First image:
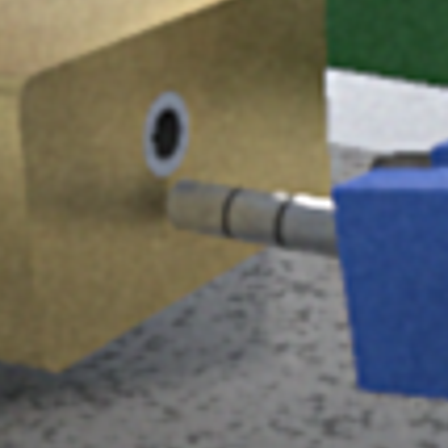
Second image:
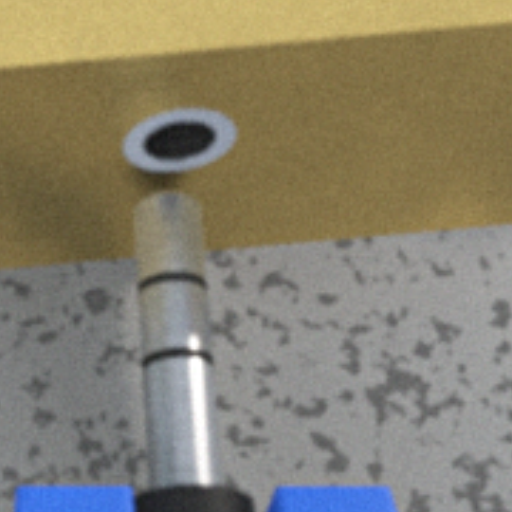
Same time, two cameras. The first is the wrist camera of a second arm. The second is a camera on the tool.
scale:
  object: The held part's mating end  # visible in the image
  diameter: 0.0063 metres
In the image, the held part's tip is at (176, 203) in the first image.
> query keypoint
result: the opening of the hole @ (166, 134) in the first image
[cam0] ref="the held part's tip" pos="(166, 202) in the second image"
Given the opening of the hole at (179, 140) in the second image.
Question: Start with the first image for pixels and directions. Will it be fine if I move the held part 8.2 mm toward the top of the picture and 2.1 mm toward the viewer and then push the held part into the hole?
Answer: Not yet. Tilt the held part's back end 4° away from the viewer, pivoting on its tip. Then make that move, and push it straight in.
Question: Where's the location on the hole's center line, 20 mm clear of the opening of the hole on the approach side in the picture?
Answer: (311, 149)
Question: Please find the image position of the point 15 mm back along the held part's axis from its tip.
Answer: (278, 220)
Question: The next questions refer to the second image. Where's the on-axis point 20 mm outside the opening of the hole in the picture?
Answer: (212, 341)
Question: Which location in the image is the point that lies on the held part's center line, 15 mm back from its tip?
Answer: (176, 346)
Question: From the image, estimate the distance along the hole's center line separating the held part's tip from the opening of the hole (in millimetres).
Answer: 1.4
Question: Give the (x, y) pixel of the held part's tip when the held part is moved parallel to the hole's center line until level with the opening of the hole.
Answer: (164, 189)
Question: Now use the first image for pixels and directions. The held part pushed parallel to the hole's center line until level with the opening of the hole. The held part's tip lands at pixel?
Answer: (167, 201)
